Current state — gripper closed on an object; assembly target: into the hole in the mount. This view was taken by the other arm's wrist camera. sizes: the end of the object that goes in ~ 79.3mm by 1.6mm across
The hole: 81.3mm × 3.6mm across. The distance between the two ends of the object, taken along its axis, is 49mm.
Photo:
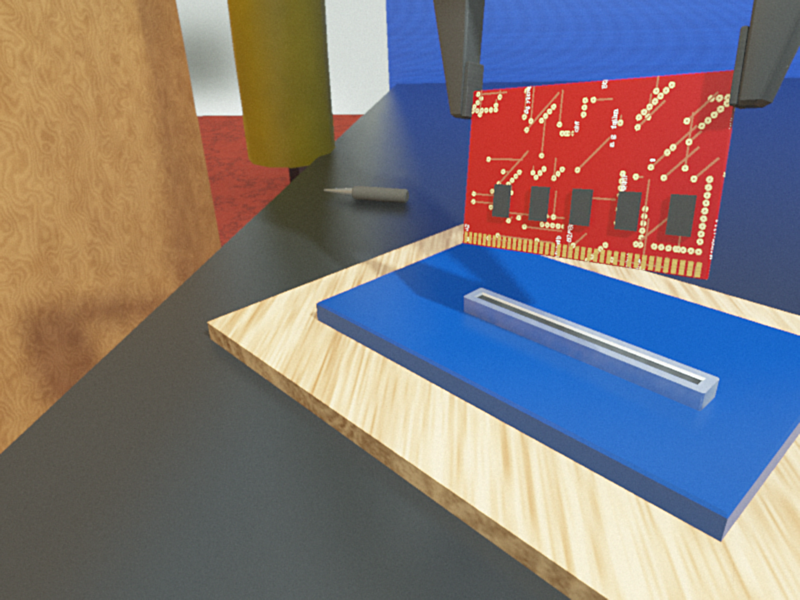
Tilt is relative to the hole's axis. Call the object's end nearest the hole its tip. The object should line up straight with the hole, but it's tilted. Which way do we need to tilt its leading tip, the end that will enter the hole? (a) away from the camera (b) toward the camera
a
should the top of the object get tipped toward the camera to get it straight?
yes
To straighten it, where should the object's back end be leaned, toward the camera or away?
It should be leaned toward the camera.
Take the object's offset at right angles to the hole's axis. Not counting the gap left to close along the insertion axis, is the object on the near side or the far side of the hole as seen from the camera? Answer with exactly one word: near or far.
near
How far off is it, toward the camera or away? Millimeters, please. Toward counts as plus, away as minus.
+10.2 mm
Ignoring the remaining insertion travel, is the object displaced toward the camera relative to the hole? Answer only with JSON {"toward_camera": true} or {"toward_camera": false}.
{"toward_camera": true}
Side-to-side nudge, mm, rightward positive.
4.9 mm
